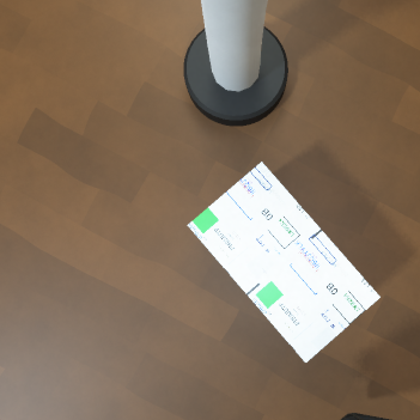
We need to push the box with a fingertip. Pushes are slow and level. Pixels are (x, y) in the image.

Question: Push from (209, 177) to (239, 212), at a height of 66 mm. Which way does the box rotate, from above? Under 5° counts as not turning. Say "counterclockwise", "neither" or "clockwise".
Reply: neither
